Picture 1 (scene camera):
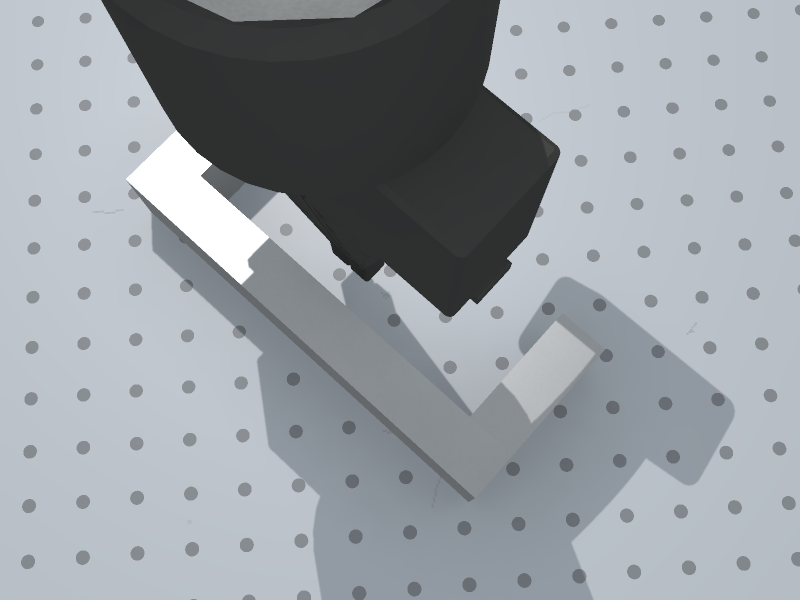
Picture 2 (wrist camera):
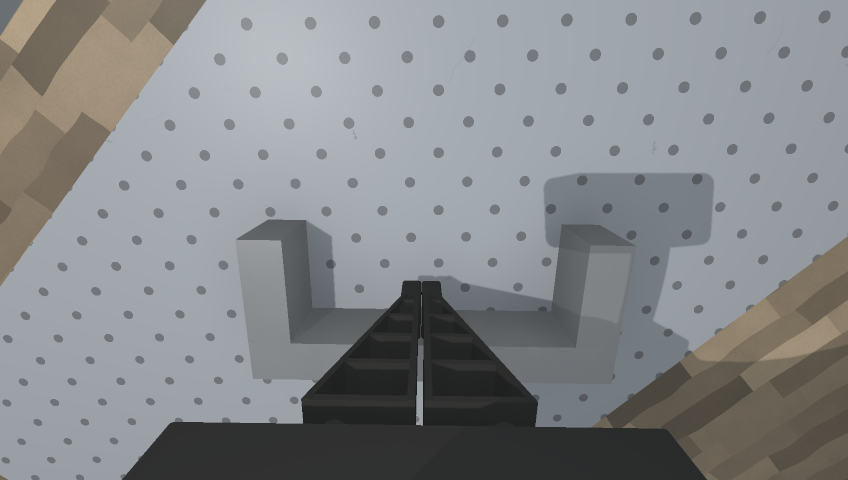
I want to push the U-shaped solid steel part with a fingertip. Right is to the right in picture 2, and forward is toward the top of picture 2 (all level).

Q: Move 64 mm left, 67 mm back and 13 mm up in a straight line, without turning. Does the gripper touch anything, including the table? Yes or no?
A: Yes
